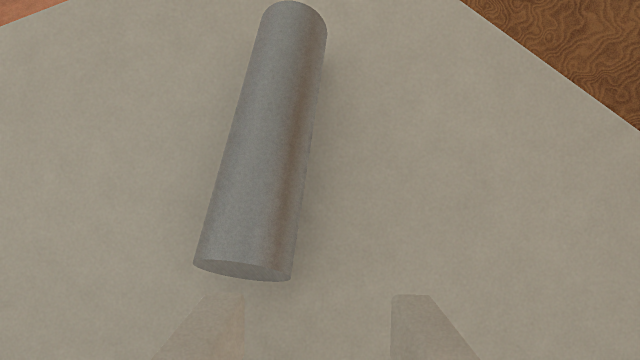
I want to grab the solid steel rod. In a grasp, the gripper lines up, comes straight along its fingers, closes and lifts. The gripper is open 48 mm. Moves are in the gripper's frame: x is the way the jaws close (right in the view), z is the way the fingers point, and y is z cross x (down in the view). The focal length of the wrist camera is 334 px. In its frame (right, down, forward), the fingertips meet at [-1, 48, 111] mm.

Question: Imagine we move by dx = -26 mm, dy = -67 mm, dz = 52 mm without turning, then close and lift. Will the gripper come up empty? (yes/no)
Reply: yes

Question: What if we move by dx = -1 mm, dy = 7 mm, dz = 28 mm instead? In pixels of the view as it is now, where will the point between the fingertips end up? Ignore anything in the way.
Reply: [314, 307]

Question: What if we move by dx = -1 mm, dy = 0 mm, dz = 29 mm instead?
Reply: [314, 289]

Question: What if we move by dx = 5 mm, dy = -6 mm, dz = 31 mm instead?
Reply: [329, 273]
